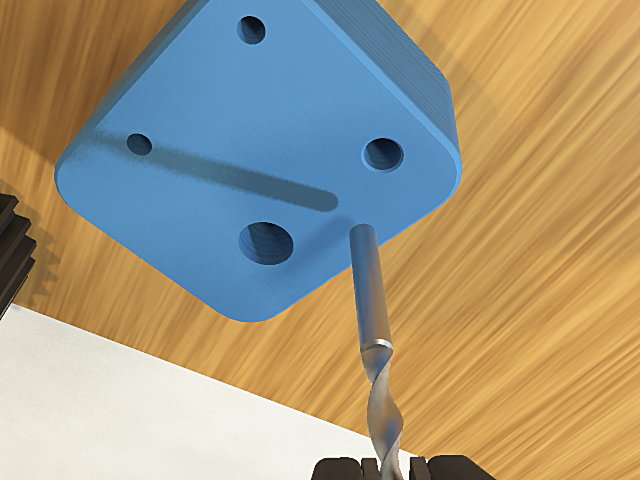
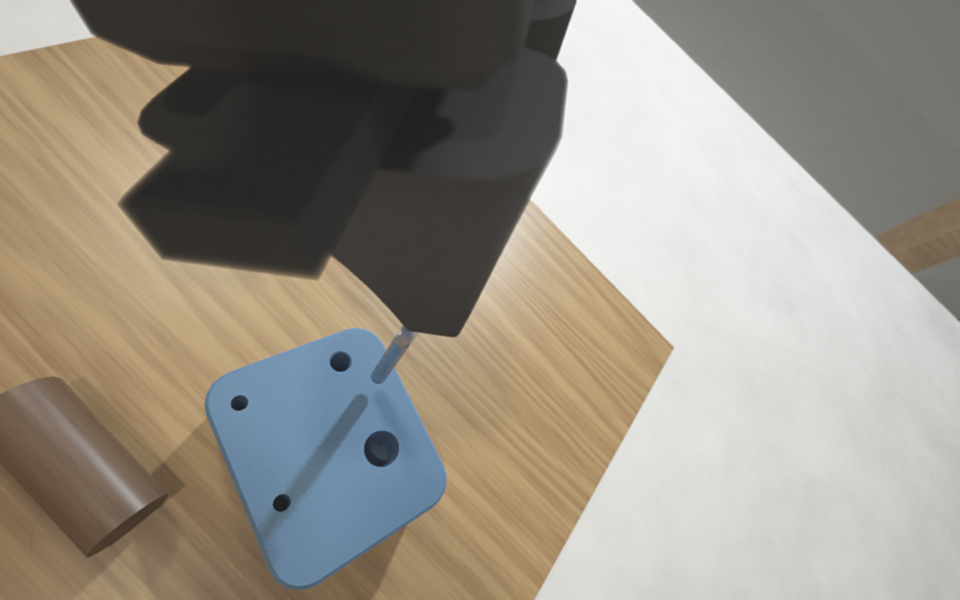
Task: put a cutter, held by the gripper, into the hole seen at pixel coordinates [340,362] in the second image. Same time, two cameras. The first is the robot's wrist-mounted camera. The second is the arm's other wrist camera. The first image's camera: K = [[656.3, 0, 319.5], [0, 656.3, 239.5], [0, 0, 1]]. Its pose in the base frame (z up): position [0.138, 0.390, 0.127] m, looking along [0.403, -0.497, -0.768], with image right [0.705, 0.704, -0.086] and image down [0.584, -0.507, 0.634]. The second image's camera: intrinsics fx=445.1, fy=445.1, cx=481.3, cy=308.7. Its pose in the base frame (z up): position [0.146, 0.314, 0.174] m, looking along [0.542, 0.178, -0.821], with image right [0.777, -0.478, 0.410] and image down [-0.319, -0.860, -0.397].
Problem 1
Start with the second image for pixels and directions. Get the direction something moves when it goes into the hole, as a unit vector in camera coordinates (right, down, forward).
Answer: [-0.41, 0.40, 0.82]
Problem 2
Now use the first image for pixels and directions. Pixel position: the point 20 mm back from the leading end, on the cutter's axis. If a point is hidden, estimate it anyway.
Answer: (371, 311)
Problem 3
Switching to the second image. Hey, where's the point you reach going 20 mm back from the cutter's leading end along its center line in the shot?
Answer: (395, 351)
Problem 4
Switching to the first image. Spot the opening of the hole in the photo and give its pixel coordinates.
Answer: (382, 155)
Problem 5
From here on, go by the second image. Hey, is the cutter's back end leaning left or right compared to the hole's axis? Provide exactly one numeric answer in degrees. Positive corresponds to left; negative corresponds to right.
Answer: -1.3
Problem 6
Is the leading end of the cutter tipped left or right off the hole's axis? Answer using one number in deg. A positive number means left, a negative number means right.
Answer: 1.3
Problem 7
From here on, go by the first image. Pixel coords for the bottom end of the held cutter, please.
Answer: (362, 232)
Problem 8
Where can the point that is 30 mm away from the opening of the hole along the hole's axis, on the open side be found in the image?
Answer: (379, 268)
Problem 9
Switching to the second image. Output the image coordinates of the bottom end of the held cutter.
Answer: (377, 377)
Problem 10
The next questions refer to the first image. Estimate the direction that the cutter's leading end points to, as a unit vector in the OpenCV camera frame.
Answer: [-0.03, -0.63, 0.77]
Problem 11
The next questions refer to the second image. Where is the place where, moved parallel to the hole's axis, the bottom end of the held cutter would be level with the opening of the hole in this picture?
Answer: (373, 382)
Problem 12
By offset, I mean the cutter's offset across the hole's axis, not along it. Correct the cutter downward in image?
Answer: No
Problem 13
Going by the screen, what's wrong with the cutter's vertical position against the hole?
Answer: It's low
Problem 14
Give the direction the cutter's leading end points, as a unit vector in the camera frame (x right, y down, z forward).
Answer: [-0.43, 0.49, 0.76]
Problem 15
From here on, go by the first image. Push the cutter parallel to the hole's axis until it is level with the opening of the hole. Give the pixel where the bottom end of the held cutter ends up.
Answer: (363, 211)
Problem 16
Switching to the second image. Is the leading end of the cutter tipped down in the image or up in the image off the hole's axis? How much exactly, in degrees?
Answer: 6.3° down
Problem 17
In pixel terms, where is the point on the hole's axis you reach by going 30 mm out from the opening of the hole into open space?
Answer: (356, 329)
